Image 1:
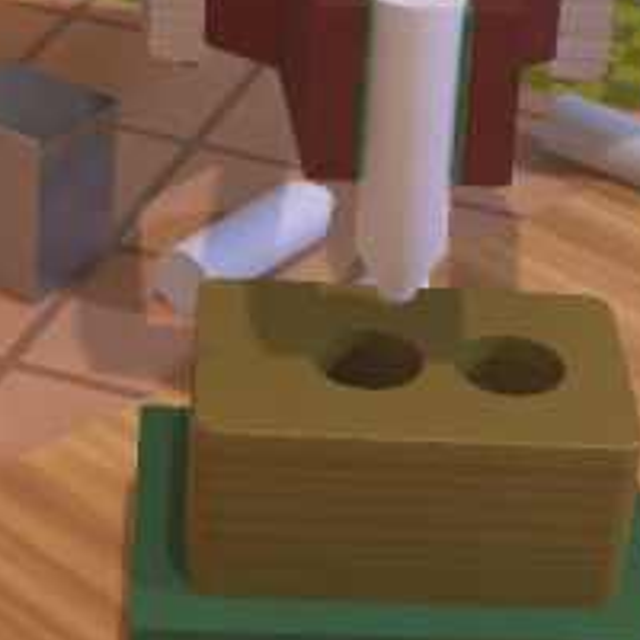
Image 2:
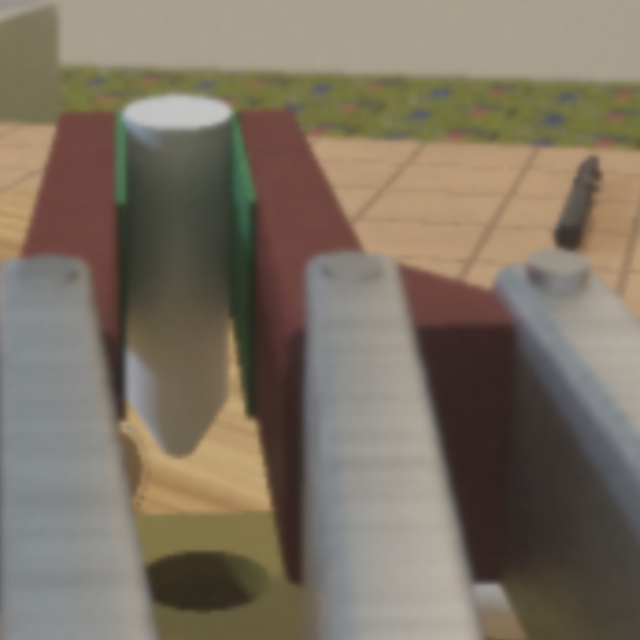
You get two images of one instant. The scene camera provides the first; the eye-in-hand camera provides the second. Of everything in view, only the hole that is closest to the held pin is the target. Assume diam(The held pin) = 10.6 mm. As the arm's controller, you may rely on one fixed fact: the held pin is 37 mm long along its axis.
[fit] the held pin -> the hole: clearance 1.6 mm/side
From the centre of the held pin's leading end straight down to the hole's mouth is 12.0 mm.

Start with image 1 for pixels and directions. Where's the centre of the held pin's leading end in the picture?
(396,295)
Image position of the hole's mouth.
(367,358)
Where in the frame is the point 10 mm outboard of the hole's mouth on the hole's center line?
(374,288)
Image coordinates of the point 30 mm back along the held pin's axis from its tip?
(414,53)
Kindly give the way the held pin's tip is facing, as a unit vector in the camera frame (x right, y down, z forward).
[-0.08, 0.92, 0.39]
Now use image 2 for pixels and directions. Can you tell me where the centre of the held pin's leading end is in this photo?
(178,449)
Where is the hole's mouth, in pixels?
(203,579)
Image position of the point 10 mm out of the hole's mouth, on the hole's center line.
(201,486)
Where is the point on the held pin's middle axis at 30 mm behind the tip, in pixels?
(177,178)
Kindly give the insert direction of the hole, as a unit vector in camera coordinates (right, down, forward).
[0.02, 0.99, 0.12]
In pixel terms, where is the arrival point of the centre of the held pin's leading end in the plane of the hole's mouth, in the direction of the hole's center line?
(180,559)
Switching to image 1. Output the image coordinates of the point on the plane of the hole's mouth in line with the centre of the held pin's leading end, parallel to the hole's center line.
(387,381)
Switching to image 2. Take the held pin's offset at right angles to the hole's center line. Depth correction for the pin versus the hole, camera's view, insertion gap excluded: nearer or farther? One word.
nearer
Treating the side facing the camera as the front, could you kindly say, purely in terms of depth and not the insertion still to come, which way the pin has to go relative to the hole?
Toward the front
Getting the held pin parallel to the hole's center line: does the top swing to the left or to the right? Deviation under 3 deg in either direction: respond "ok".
ok
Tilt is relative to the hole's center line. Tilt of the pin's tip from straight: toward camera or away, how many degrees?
Away, 7°
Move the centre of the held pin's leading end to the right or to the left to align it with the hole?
Right
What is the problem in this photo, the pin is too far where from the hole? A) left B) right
A
